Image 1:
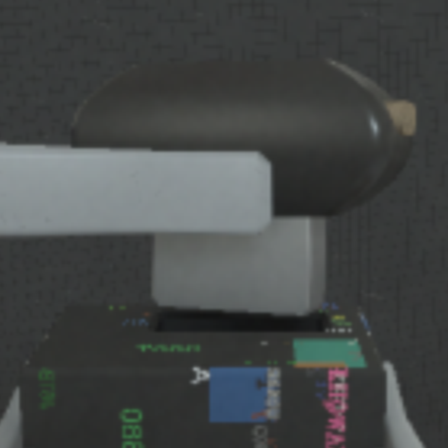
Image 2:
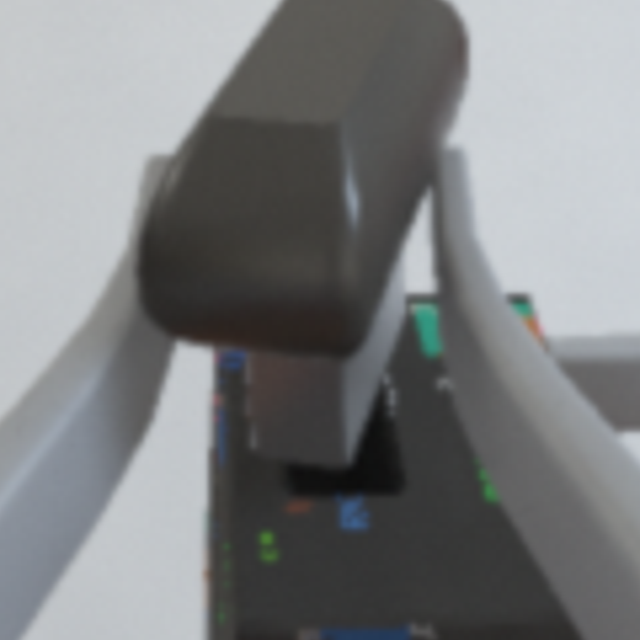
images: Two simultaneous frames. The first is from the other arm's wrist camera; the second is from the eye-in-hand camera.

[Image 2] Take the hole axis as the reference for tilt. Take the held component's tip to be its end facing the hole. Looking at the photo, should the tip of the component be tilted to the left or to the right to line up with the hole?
To the left.
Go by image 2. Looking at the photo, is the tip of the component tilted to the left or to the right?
To the right.
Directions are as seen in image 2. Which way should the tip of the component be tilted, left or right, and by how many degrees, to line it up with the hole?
Left, 6 degrees
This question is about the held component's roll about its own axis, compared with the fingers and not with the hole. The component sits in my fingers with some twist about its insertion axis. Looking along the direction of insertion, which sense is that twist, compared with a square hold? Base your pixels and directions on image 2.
Clockwise
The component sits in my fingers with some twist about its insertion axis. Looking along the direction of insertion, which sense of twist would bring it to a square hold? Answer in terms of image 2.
Counterclockwise
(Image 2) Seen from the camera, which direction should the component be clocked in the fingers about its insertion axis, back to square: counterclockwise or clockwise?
counterclockwise
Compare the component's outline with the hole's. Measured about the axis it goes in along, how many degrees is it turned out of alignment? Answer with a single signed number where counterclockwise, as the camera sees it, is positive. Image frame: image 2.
-20 degrees
